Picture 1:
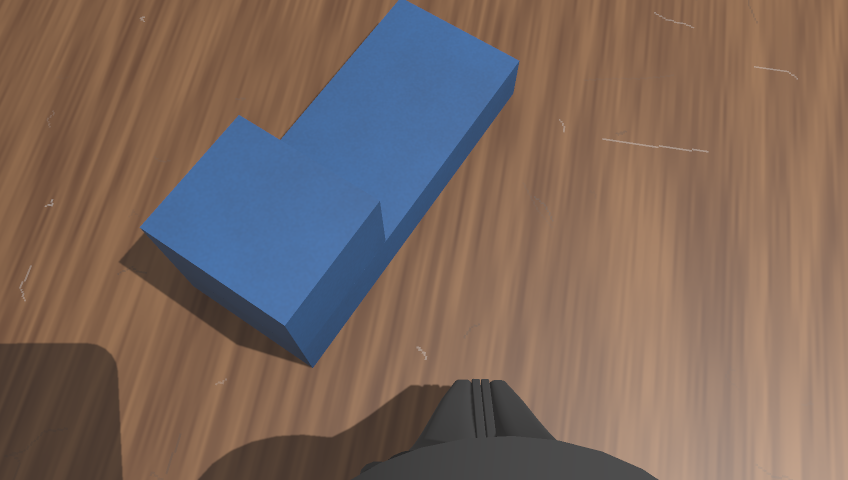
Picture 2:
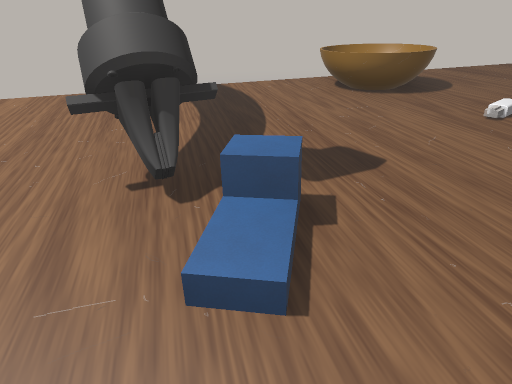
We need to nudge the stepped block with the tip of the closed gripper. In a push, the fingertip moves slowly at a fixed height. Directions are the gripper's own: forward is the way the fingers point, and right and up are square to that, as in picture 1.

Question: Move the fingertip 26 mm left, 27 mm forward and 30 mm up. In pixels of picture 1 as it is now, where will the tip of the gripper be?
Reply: (366, 234)

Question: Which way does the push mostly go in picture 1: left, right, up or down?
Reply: up

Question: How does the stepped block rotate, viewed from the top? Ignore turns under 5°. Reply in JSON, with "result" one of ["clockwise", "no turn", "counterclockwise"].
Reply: {"result": "no turn"}
